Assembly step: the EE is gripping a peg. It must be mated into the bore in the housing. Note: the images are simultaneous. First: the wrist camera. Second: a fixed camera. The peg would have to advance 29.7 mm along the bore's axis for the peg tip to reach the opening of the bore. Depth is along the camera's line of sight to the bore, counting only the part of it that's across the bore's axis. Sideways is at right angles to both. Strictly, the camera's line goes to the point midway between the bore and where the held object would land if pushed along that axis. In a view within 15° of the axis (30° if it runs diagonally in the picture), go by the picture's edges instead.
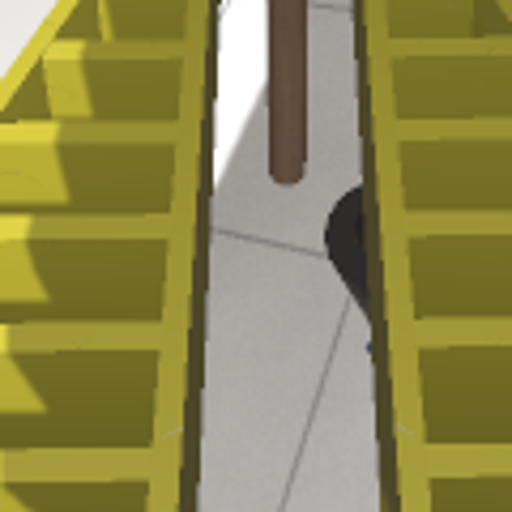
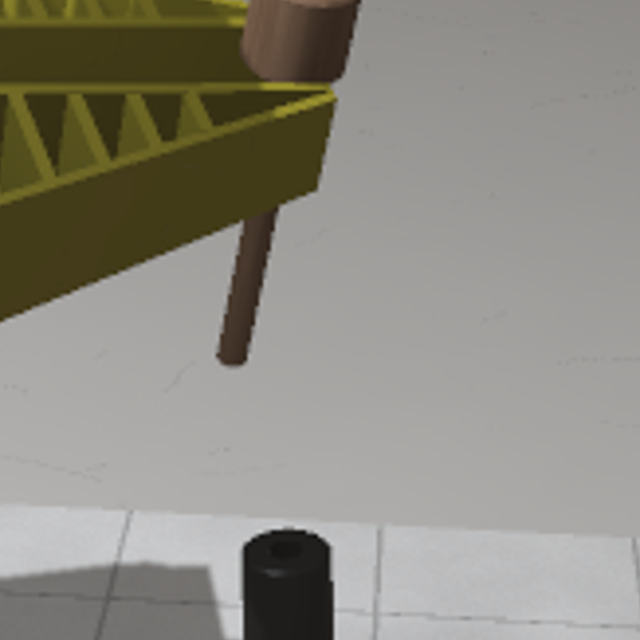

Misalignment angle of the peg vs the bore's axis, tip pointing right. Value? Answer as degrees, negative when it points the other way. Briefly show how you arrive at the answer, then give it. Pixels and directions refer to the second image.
Tip at (231, 359)
50 mm back along its center line: (294, 52)
If it were straight, that would be at (216, 4)
The difference has a component of 75.9 px right
At about 7.99 px/mm, that's 75.9 / 7.99 = 9.5 mm
Its back end leans asin(9.5 / 50) = 11° that way, so its tip points left
So: -11

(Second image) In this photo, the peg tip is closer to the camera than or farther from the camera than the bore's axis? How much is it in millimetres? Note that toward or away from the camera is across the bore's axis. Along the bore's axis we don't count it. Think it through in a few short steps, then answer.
The second image: tip at (231, 359), bore at (286, 549)
The first image: tip at (287, 170), bore at (371, 230)
Let g be the gap along the axis, d the offset away from the second image's camera, and s the offset to the right in the second image
s ≈ -6.6 mm
In the second image it looks 26.0 mm out along the axis: 0.87 g + 0.49 d = 26.0
In the first image it looks -4.8 mm across the axis (right is positive): -0.73 d + 0.68 s = -4.8
Solving: g = 29.6 mm, d = 0.4 mm
So: 0.4 mm farther

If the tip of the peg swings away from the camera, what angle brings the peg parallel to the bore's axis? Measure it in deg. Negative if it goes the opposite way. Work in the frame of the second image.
-14

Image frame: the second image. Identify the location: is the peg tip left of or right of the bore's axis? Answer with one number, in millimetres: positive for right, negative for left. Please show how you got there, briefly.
Tip at (231, 359), bore at (286, 549)
Gap along the axis ≈ 29.7 mm
Pushed straight in, it lands at (239, 549)
Its miss has a component of 46.7 px left
Scale that way ≈ 7.12 px/mm
Offset = 46.7 / 7.12 = 6.6 mm
So: -6.6

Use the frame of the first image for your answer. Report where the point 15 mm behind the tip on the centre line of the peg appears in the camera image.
(286, 84)

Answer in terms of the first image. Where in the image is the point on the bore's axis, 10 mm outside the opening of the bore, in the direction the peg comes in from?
(351, 194)

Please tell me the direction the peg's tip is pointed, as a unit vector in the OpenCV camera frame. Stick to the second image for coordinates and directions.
[-0.16, 0.74, 0.66]

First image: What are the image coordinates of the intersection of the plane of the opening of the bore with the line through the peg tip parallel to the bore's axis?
(356, 282)
